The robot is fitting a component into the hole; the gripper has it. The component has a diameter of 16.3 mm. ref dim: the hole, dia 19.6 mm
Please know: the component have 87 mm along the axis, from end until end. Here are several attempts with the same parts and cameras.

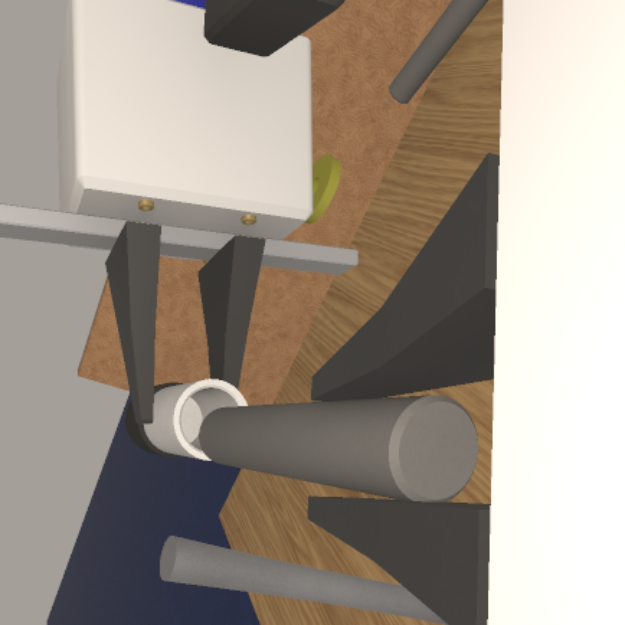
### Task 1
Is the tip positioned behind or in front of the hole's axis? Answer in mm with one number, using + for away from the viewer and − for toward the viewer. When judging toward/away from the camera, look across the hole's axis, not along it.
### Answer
0

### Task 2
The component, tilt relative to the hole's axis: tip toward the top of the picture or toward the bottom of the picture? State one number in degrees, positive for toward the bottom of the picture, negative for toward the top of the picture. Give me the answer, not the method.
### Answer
0

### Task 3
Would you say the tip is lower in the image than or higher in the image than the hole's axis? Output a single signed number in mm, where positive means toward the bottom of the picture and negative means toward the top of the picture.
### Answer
4
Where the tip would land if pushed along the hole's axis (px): (212, 435)
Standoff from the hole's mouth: 10 mm

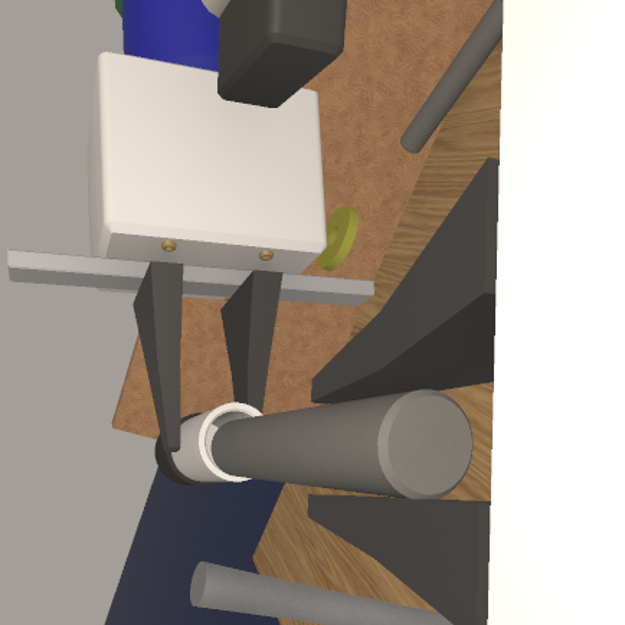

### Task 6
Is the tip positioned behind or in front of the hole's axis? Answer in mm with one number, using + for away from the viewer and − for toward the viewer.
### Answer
-5

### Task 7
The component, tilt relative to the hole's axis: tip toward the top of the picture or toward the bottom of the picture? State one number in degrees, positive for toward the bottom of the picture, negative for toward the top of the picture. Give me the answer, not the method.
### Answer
-3

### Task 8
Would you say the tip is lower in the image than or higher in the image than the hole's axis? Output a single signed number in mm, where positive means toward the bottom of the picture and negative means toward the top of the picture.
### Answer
2
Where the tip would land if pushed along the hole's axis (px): (224, 450)
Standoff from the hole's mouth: 13 mm

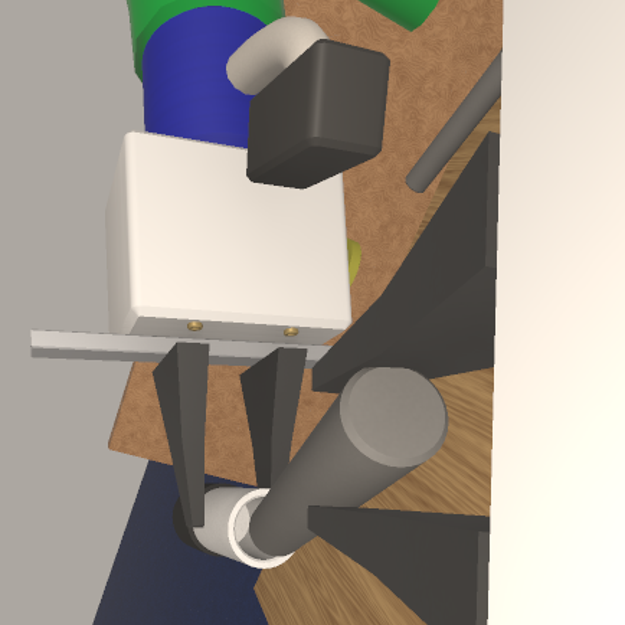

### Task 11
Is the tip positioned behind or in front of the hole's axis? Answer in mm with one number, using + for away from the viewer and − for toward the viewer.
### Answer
-2

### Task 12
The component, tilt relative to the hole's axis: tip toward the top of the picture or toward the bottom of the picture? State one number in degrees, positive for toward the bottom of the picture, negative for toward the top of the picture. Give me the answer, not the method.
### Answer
13

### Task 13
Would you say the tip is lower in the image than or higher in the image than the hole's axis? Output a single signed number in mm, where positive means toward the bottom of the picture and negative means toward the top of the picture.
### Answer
0
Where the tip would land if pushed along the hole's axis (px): (260, 525)
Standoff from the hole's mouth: 12 mm

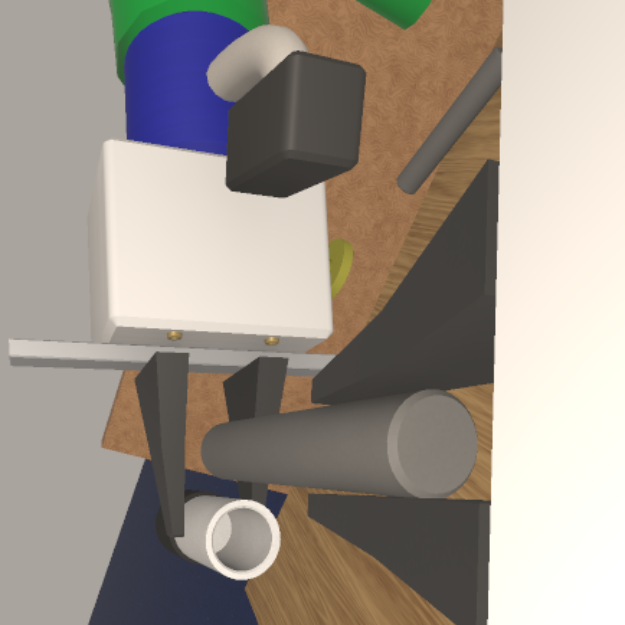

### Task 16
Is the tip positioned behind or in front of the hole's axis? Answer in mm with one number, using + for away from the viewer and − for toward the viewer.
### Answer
-12

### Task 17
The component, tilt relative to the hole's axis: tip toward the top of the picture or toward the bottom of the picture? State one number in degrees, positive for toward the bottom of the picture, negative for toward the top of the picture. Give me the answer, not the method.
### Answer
-1

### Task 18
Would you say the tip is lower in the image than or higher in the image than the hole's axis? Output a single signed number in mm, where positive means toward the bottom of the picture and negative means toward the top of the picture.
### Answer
-26
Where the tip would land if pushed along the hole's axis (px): (216, 452)
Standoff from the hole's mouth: 10 mm

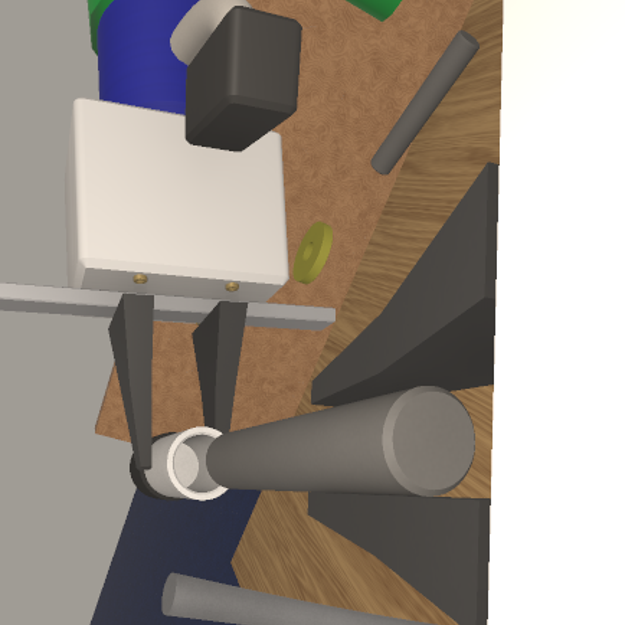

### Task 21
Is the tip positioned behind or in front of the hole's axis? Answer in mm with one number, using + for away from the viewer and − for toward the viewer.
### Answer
0

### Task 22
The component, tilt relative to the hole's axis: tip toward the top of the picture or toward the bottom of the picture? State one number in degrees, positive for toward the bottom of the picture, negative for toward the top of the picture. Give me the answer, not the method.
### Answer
0

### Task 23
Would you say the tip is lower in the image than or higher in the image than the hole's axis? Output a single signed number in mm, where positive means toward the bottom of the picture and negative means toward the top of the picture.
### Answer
0
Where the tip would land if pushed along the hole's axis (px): (203, 463)
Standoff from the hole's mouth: 29 mm

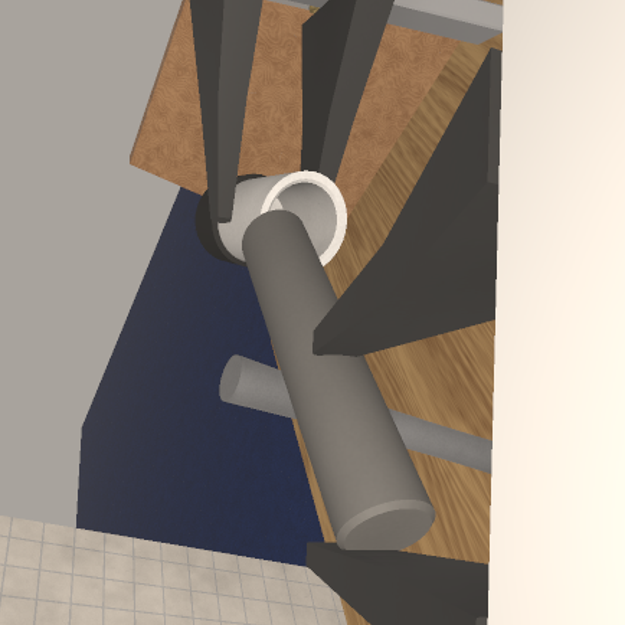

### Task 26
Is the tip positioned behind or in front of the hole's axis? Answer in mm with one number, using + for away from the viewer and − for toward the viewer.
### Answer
-10

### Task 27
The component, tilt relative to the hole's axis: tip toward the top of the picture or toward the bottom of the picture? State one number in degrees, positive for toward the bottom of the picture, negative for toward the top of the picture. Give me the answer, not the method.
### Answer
-28

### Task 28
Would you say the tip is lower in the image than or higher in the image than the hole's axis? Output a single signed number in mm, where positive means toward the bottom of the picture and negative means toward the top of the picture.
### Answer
4
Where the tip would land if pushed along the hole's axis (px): (265, 238)
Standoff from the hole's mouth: 5 mm

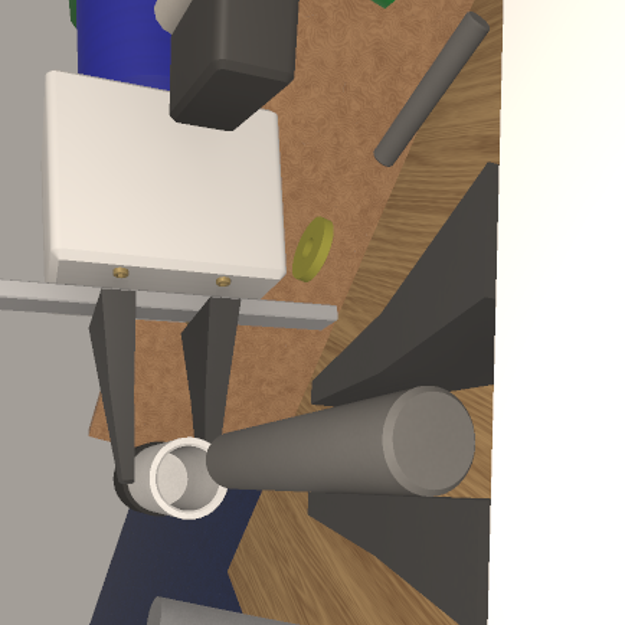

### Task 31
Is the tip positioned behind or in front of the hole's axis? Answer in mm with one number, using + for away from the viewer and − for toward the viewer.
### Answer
10

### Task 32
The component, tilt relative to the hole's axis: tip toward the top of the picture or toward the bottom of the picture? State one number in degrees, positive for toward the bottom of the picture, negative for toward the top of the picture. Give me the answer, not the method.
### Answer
0

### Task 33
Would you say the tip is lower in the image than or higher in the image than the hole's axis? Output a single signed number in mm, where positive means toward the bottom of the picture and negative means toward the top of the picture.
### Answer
-4
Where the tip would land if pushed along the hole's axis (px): (220, 461)
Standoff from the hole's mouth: 10 mm

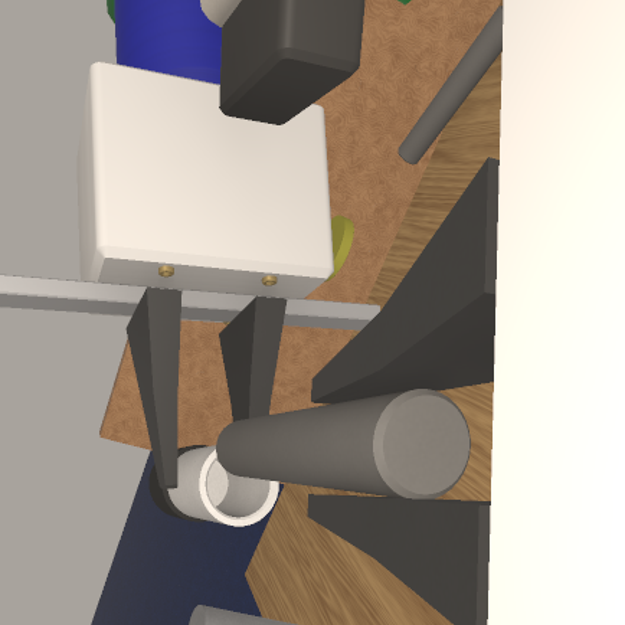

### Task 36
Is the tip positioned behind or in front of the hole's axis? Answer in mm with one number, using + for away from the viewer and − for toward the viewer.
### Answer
1

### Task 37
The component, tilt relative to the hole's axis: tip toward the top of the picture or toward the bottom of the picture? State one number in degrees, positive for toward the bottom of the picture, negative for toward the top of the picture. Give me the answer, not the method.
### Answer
-3

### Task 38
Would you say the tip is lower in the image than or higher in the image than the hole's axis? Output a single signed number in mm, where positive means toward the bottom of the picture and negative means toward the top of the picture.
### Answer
-10
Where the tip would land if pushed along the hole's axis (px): (241, 448)
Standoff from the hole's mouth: 1 mm
